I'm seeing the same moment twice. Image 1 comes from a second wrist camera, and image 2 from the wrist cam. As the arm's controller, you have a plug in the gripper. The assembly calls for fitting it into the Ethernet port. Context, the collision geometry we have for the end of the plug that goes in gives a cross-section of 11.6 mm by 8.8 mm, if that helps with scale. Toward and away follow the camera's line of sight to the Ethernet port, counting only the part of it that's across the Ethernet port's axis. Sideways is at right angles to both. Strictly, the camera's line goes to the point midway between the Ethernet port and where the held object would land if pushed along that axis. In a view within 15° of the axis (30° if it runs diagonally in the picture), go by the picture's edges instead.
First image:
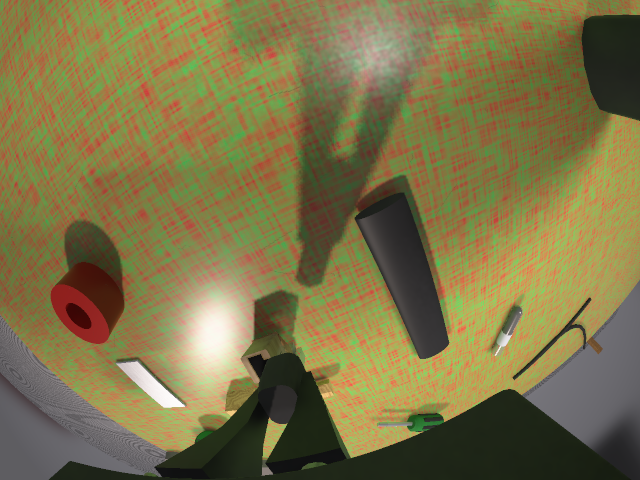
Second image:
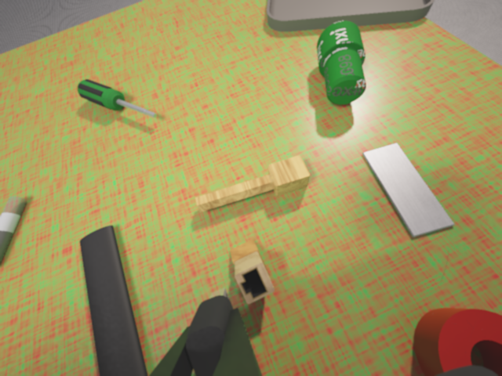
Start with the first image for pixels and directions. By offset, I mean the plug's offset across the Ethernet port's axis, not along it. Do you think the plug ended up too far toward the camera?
Yes

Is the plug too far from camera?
No

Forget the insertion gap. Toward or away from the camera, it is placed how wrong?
Too much toward the camera

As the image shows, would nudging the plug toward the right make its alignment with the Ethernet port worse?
Yes

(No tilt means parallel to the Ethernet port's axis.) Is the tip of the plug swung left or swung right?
It's swung left.

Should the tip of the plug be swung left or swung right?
It should be swung right.

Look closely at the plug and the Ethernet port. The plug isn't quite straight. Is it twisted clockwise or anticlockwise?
clockwise

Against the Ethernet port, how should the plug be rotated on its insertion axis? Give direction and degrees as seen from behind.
Anticlockwise 3.8°
